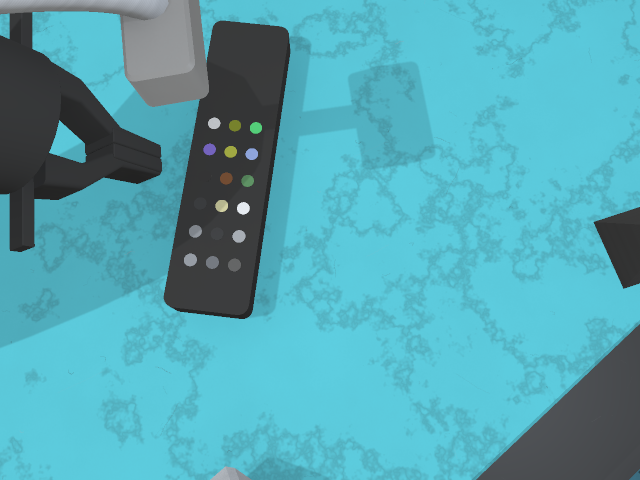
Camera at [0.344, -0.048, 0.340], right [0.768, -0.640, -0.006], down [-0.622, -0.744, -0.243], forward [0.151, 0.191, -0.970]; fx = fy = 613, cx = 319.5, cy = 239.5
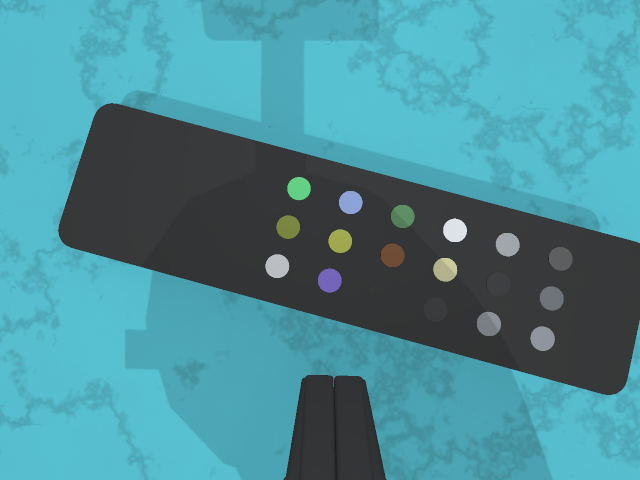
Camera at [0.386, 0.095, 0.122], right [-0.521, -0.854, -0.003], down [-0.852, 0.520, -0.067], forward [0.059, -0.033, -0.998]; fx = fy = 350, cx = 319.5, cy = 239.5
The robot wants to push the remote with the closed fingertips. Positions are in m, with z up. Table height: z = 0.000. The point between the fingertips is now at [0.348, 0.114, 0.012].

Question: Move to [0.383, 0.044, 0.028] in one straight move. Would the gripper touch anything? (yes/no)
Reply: yes
